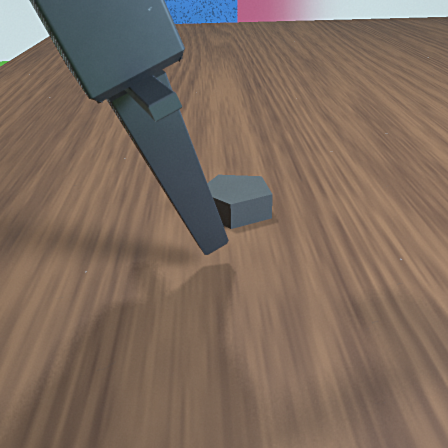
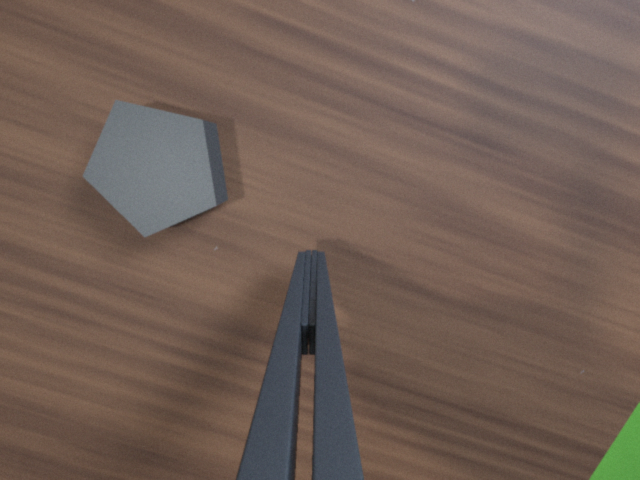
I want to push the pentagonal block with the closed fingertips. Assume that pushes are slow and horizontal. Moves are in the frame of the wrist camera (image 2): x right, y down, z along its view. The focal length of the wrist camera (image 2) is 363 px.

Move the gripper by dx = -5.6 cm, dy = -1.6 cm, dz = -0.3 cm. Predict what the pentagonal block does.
It slides, and turns clockwise by about 25° (seen from above).
